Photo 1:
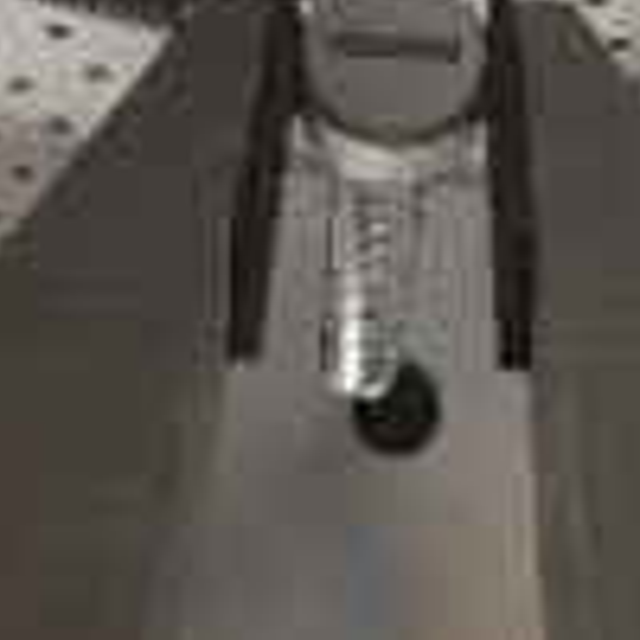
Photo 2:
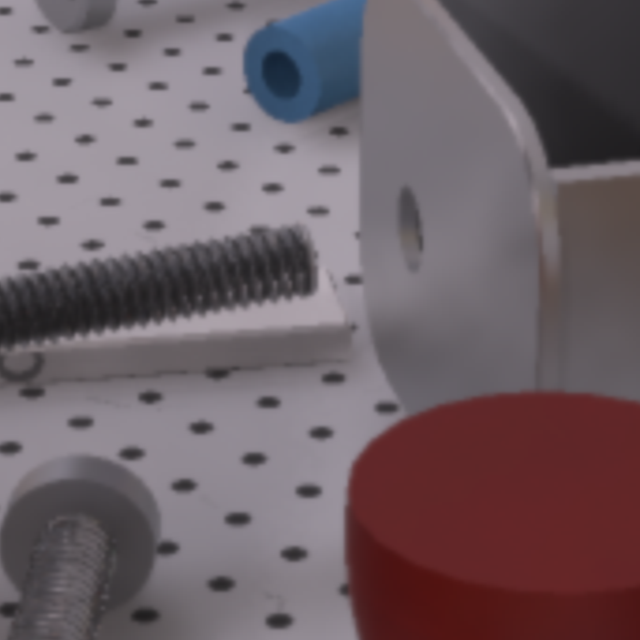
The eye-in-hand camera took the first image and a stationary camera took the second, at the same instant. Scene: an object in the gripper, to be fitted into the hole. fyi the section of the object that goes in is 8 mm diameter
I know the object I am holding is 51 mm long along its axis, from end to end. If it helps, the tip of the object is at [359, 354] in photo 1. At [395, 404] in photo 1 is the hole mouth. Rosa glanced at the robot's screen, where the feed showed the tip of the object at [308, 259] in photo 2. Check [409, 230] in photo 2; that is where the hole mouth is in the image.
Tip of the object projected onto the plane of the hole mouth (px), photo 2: [421, 247]
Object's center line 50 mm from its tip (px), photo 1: [393, 52]
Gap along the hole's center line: 12.1 mm
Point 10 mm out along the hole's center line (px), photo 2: [317, 239]
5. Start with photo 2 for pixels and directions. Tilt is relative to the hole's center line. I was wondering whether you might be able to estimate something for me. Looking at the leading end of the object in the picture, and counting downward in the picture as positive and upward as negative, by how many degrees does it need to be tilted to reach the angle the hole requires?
+4.1°
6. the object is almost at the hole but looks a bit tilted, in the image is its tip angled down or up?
its tip is angled up.
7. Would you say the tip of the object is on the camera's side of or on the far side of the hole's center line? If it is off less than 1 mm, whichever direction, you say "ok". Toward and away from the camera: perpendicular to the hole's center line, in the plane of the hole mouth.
Camera's side
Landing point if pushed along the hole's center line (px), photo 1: [350, 402]
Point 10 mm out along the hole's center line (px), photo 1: [405, 365]
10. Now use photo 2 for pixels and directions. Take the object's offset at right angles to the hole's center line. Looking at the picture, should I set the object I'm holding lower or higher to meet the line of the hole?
higher
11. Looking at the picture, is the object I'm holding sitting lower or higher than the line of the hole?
lower
